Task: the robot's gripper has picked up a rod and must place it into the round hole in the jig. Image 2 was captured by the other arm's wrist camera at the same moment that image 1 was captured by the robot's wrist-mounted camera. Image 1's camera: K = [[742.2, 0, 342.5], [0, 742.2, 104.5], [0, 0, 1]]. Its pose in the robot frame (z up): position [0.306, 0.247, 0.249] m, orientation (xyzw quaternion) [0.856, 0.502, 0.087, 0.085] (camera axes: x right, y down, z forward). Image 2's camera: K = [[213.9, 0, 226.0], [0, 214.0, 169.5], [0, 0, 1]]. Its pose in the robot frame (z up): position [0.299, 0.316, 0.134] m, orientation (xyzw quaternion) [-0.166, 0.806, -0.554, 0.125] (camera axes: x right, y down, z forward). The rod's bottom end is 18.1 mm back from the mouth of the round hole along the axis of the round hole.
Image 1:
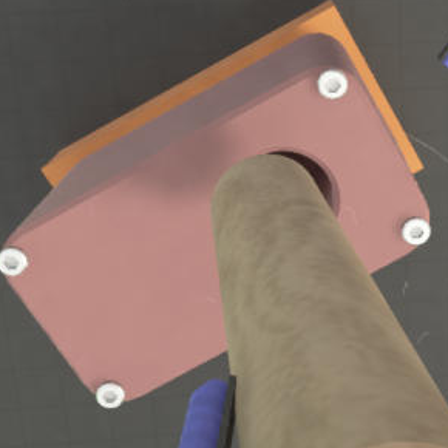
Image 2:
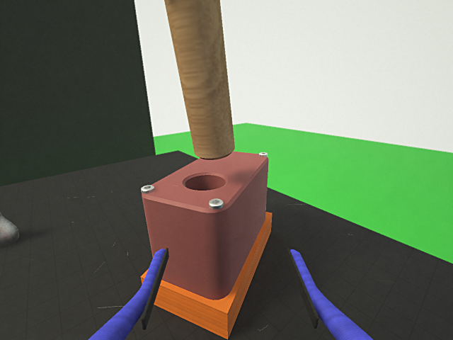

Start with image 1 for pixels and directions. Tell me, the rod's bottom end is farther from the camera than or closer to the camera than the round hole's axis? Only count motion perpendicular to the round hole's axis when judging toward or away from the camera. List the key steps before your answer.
Image 1: tip at x=264, y=203, round hole at x=282, y=201
Image 2: tip at x=215, y=152, round hole at x=205, y=180
Let g be the gap along the axis, d the offset away from image 1's camera, and s the offset to the right in image 1
s ≈ -4.0 mm
In image 1 it looks 0.4 mm out along the axis: 0.36 g + 0.93 d + 0.03 s = 0.4
In image 2 it looks 15.1 mm out along the axis: 0.92 g + 0.36 d - 0.17 s = 15.1
Solving: g = 18.2 mm, d = -6.5 mm
Answer: closer

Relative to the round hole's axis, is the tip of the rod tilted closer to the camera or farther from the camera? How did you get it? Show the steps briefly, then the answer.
Tip at x=264, y=203
50 mm back along its center line: x=302, y=312
If it were straight, that would be at x=251, y=327
The difference has a component of 14.9 px closer to the camera
At about 6.17 px/mm, that's 14.9 / 6.17 = 2.4 mm
Its rear end leans asin(2.4 / 50) = 3° that way, so its tip points farther from the camera
Answer: farther

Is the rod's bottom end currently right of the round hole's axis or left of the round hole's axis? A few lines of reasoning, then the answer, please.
Tip at x=264, y=203, round hole at x=282, y=201
Gap along the axis ≈ 18.1 mm
Pushed straight in, it lands at x=267, y=175
Its miss has a component of 17.1 px left
Scale that way ≈ 4.24 px/mm
Offset = 17.1 / 4.24 = 4.0 mm
Answer: left

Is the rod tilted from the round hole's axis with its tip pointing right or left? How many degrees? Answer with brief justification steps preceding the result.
Tip at x=264, y=203
50 mm back along its center line: x=302, y=312
If it were straight, that would be at x=251, y=327
The difference has a component of 49.4 px right
At about 6.82 px/mm, that's 49.4 / 6.82 = 7.2 mm
Its rear end leans asin(7.2 / 50) = 8° that way, so its tip points left
Answer: left, 8 degrees
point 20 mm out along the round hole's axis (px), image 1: x=281, y=235
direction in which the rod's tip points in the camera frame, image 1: [-0.21, -0.19, 0.96]
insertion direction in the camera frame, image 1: [-0.06, -0.23, 0.97]
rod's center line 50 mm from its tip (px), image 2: x=200, y=51
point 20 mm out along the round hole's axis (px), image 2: x=203, y=148
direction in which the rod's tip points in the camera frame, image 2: [0.11, 0.88, 0.46]
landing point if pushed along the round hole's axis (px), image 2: x=216, y=182
